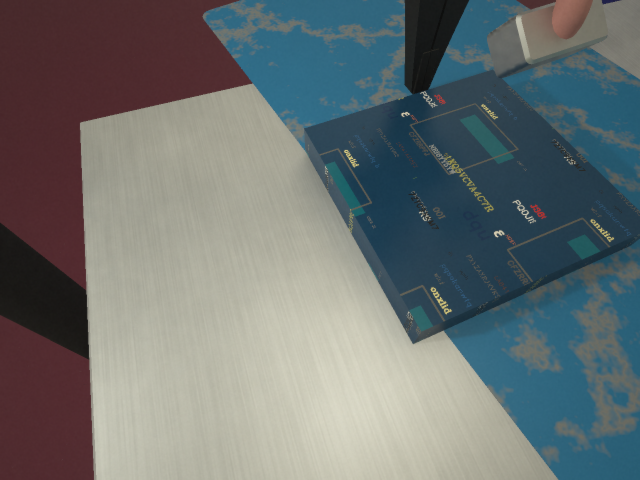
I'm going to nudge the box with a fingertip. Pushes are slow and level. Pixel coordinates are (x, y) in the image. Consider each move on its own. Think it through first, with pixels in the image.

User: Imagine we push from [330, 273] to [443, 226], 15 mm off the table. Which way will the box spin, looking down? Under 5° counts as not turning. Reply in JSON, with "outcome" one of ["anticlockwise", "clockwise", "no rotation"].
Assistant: Center of mass: [459, 184]
Looking along the push, its line passes 25 mm right of the center of mass.
Pushing on the right turns it counterclockwise.
Answer: {"outcome": "anticlockwise"}

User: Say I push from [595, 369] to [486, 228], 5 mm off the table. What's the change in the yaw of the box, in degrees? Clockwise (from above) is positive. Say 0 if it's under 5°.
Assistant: Center of mass: [459, 184]
The line of the push goes through the center of mass.
That leaves almost no lever to turn it.
Answer: 0

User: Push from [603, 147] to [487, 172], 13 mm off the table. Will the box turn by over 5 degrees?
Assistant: Center of mass: [459, 184]
Looking along the push, its line passes 3 mm right of the center of mass.
That leaves almost no lever to turn it.
Answer: No

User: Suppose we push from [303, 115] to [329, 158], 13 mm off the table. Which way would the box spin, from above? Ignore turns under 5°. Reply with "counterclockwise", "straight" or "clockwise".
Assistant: Center of mass: [459, 184]
Looking along the push, its line passes 68 mm right of the center of mass.
Pushing on the right turns it counterclockwise.
Answer: counterclockwise

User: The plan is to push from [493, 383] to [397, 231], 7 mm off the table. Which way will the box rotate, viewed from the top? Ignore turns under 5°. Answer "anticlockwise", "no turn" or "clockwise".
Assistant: Center of mass: [459, 184]
Looking along the push, its line passes 52 mm left of the center of mass.
Pushing on the left turns it clockwise.
Answer: clockwise
